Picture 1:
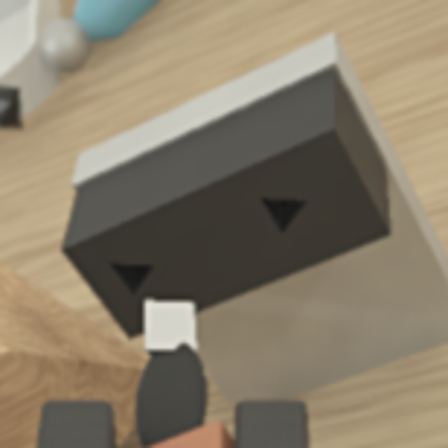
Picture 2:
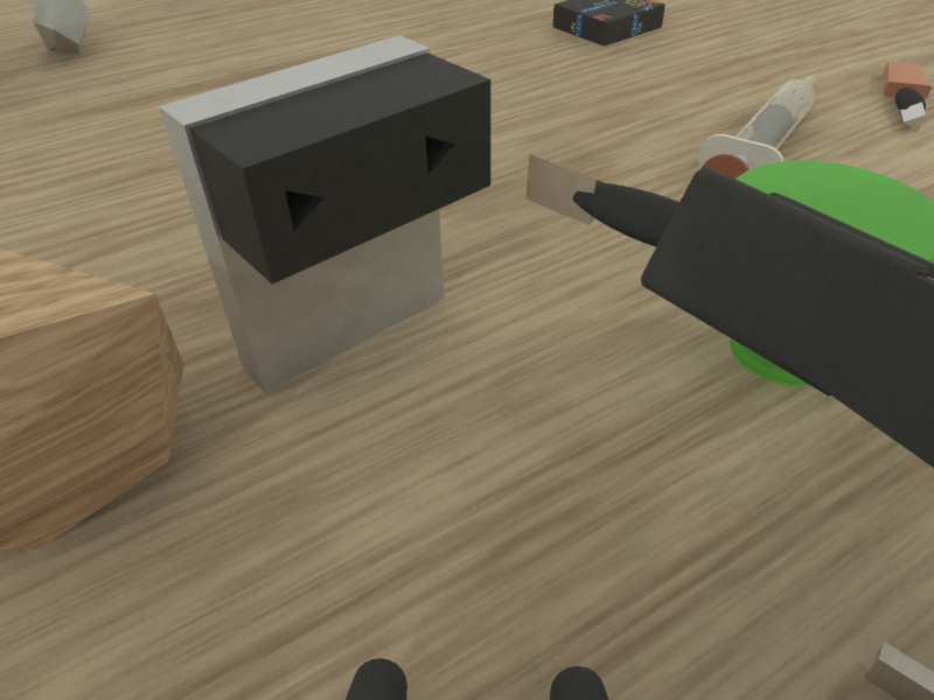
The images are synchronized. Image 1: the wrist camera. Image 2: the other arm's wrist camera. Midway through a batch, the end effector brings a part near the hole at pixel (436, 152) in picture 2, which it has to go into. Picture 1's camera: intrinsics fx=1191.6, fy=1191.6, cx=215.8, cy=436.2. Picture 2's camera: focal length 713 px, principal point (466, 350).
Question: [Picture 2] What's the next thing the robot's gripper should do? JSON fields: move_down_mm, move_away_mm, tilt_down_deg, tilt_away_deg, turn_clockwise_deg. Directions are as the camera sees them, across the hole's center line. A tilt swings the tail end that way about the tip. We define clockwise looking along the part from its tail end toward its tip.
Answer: {"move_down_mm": 5.0, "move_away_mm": 18.4, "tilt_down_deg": 5, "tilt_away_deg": -6, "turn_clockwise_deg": -4}
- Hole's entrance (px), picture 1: (283, 211)
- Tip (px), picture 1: (168, 313)
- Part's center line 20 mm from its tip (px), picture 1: (170, 394)
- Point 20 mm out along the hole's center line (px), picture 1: (281, 277)
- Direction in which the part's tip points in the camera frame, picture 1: [-0.05, -0.66, 0.75]
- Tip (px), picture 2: (535, 172)
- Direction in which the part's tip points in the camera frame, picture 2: [-0.74, -0.44, 0.51]
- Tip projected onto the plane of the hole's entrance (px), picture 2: (385, 96)
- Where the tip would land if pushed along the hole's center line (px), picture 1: (188, 170)
